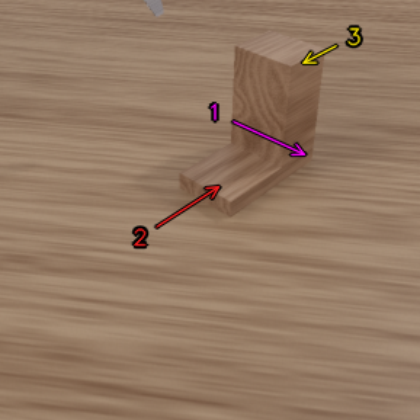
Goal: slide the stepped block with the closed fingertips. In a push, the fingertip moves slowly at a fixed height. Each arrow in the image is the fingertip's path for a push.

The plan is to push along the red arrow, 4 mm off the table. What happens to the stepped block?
It slides along with almost no turn.
